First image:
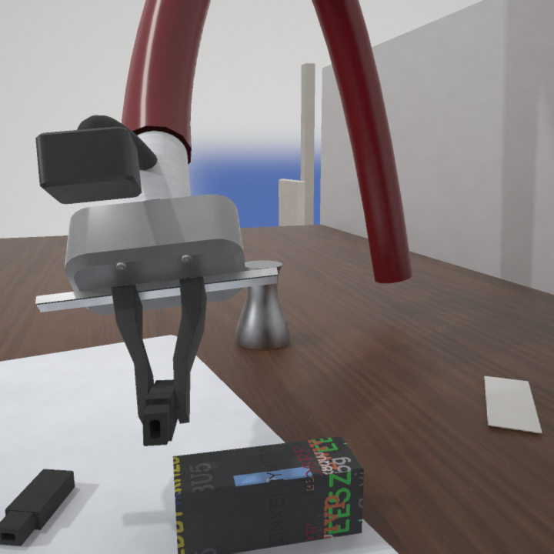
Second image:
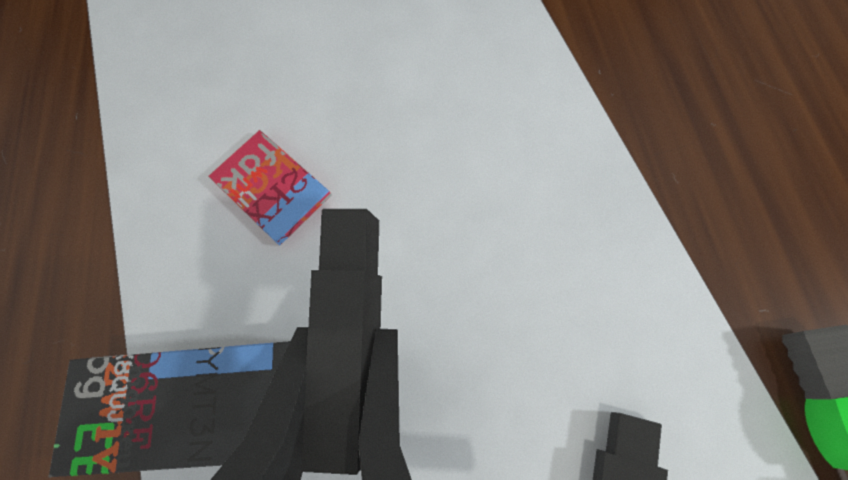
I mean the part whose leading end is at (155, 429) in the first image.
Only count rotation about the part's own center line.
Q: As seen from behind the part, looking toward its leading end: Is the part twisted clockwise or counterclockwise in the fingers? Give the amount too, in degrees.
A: 5° counterclockwise
